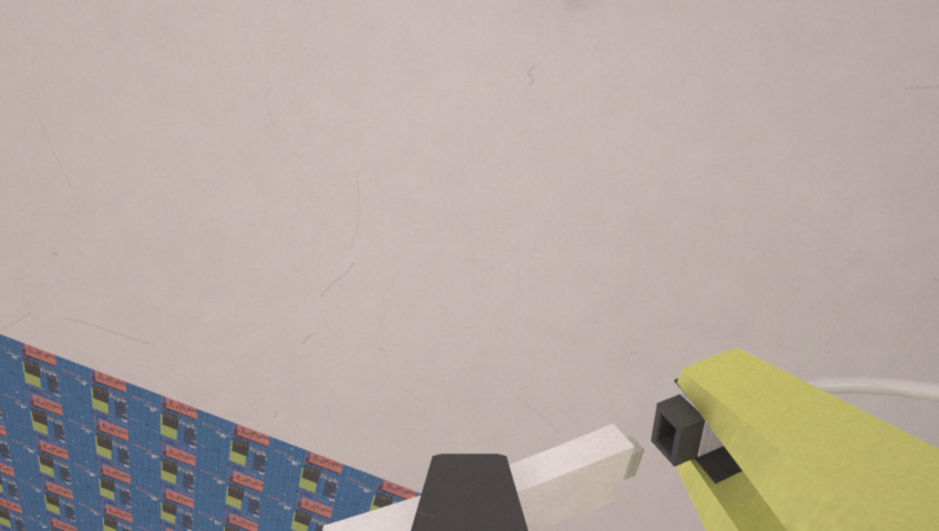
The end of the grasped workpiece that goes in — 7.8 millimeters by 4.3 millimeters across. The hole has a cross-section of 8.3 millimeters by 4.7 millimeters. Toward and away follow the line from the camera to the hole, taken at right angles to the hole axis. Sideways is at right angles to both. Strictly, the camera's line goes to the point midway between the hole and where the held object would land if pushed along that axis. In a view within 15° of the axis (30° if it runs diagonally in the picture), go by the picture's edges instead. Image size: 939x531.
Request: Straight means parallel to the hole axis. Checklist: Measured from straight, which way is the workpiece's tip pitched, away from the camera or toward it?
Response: The tip is pitched 10° away from the camera.
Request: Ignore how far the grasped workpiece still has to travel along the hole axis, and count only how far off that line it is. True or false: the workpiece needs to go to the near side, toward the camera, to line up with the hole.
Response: False
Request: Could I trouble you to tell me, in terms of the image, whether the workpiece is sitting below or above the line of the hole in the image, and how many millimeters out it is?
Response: Below, 1.3 mm
